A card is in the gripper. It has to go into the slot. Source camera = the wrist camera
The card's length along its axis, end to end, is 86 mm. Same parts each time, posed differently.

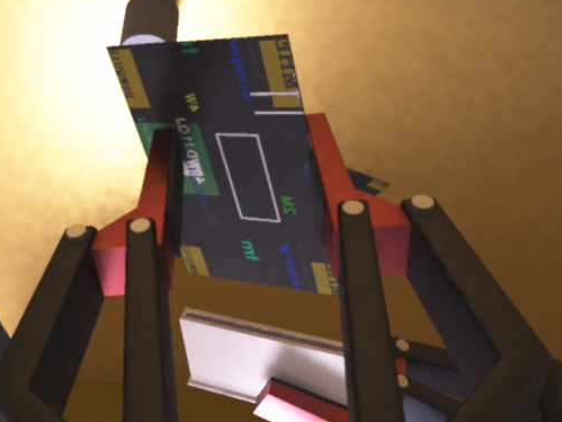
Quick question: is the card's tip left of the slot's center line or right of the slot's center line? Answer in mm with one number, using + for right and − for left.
1.0
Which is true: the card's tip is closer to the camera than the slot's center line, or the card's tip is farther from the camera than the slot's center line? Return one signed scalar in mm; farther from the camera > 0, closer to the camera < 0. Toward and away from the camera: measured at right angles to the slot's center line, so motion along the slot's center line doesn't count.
4.3

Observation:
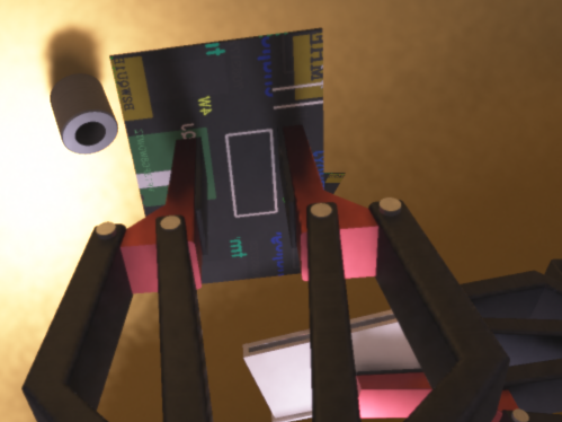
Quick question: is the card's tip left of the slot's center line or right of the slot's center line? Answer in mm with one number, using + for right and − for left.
-18.9
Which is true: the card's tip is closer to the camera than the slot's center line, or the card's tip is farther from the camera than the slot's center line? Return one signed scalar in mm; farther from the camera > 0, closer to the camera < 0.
15.1

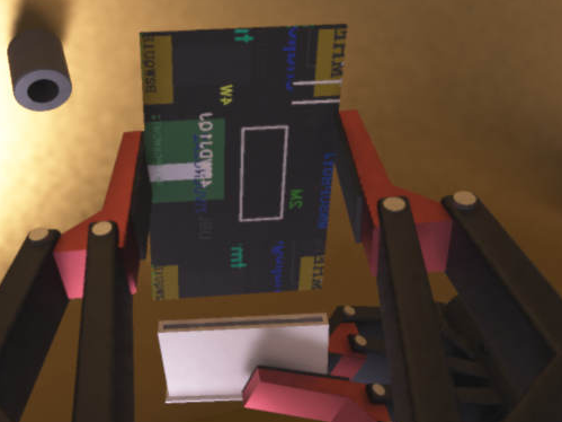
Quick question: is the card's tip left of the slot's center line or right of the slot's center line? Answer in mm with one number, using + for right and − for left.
-0.7
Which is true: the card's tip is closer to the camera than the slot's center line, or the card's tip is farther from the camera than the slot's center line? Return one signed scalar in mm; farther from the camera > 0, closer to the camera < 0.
-7.6

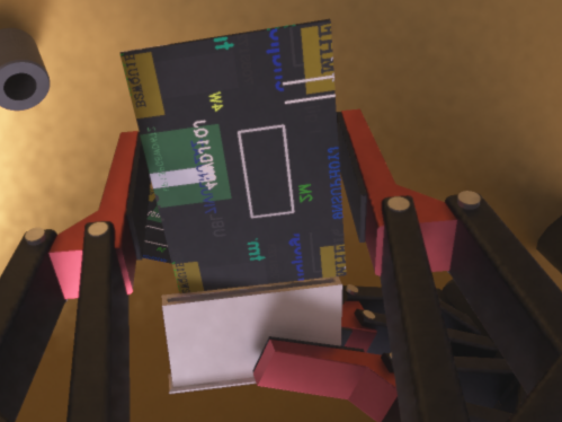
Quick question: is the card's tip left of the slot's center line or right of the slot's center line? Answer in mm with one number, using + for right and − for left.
3.5
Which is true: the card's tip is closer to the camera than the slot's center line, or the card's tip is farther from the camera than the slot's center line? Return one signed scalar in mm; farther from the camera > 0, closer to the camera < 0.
-0.2

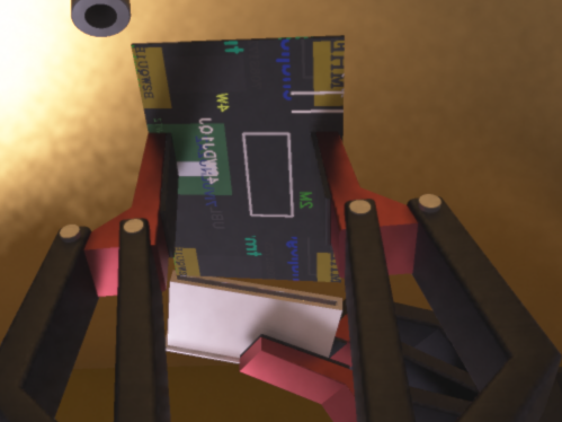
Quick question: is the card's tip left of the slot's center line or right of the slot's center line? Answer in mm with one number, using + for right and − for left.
-0.2
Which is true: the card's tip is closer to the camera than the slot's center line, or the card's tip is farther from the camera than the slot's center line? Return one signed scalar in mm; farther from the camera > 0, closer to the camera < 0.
-3.3

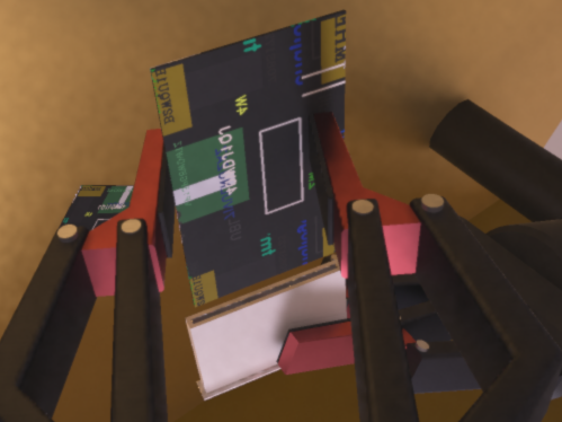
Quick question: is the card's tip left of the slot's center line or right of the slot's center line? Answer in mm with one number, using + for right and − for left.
2.1
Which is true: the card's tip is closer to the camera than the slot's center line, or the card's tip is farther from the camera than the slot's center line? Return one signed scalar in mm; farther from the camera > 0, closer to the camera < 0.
-6.1

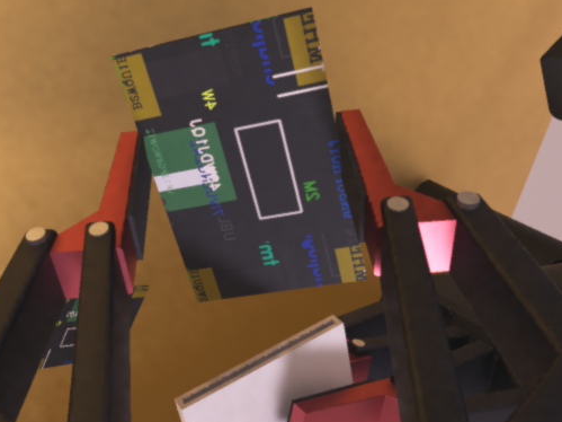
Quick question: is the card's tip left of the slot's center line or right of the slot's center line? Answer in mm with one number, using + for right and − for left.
10.3
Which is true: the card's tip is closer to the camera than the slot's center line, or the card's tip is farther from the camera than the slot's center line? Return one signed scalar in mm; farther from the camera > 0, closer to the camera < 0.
11.2

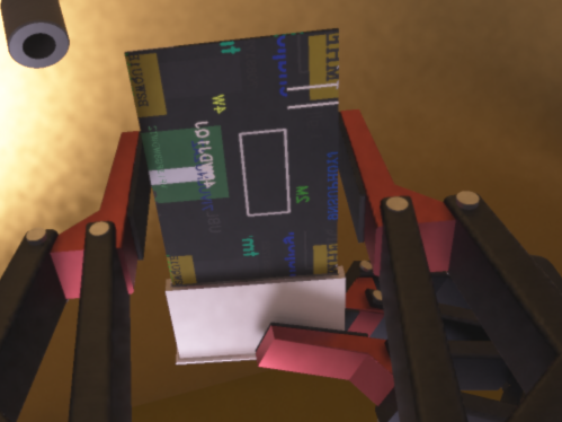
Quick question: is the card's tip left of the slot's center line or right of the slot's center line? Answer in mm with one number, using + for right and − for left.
0.0
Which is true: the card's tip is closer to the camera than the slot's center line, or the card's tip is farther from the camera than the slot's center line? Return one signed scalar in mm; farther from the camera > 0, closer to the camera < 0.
0.0
